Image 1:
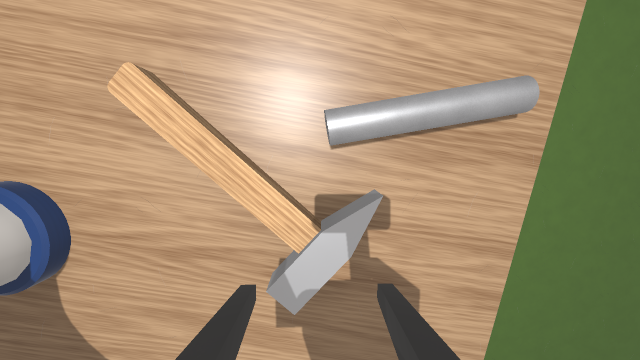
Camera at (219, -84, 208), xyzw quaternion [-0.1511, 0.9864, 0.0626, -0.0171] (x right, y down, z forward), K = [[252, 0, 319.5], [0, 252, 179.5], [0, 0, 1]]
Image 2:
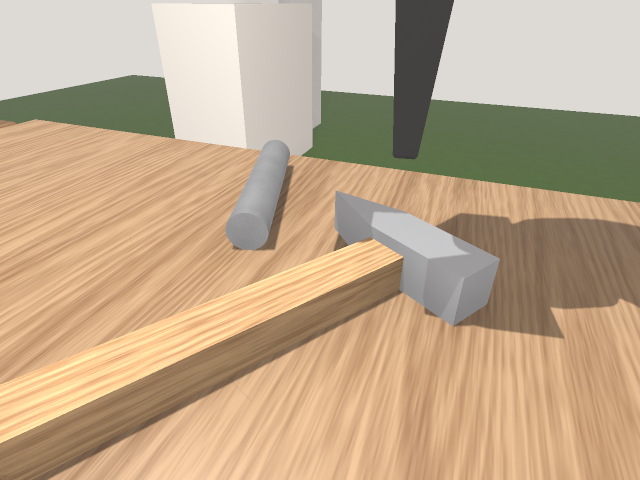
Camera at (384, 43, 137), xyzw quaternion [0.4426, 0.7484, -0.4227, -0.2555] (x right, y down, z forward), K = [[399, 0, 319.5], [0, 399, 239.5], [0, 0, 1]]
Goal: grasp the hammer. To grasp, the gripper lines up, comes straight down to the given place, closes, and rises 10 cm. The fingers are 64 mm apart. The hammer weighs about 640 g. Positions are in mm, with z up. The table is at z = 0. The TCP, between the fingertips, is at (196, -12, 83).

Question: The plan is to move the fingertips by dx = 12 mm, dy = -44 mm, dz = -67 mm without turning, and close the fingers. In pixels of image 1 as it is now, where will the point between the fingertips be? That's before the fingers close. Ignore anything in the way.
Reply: (318, 186)

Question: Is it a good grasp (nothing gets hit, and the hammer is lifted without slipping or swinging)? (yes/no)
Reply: no
